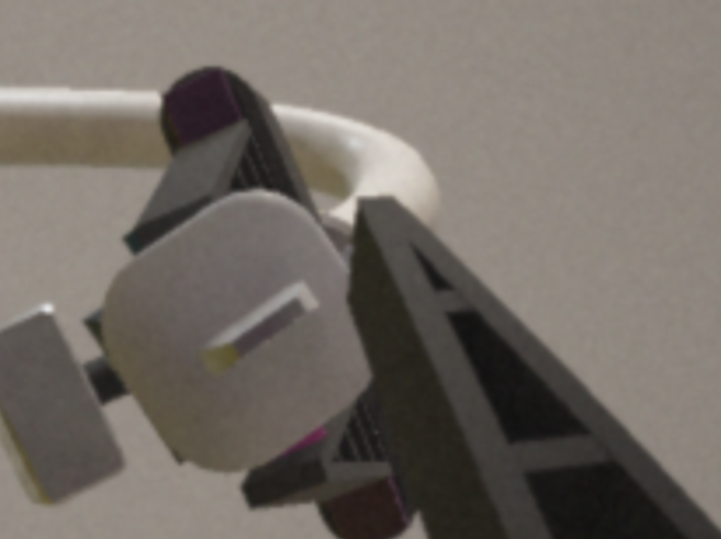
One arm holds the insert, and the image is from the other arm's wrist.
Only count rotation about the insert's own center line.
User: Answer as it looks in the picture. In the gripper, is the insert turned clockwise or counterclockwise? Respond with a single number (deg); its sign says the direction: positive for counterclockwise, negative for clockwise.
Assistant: 11

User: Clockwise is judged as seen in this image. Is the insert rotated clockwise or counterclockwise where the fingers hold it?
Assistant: counterclockwise

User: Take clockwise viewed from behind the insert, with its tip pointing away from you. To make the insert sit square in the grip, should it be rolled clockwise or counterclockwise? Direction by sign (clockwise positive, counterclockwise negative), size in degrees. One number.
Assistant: -11

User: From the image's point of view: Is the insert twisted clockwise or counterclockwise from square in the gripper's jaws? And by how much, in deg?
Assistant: 11° counterclockwise
